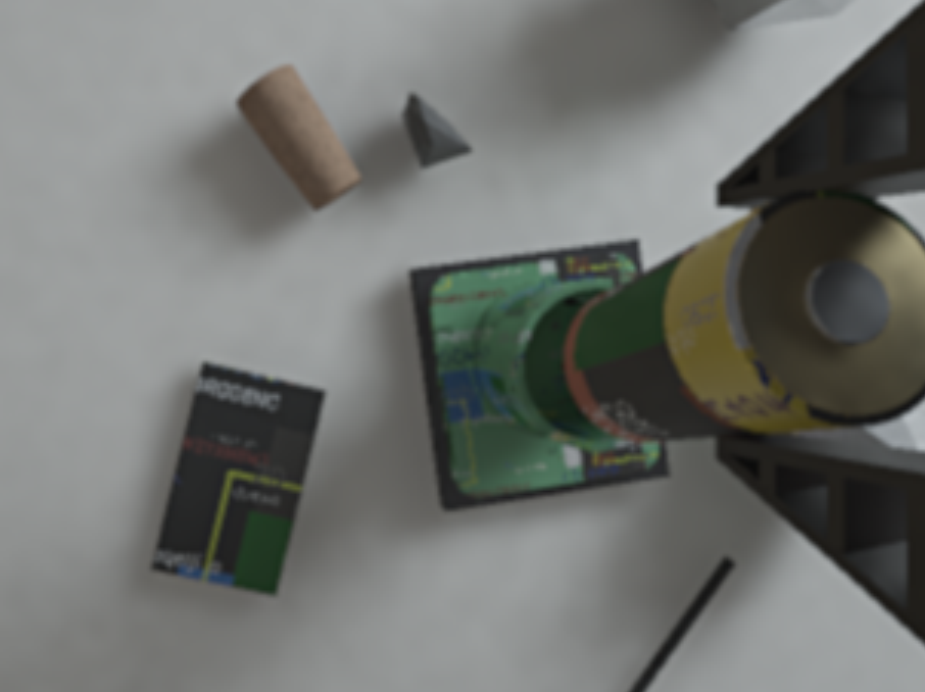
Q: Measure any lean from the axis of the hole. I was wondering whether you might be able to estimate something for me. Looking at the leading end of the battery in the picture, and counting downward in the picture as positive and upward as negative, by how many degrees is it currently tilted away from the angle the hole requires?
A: +11°
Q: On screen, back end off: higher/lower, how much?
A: Higher, 11°
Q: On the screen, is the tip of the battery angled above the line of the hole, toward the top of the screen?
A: No
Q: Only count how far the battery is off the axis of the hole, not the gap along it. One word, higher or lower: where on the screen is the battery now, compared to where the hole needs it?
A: higher
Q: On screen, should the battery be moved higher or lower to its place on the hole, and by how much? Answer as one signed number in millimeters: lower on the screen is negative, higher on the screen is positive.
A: -1.6 mm
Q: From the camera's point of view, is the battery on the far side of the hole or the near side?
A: The far side
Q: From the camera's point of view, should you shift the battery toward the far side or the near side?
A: The near side
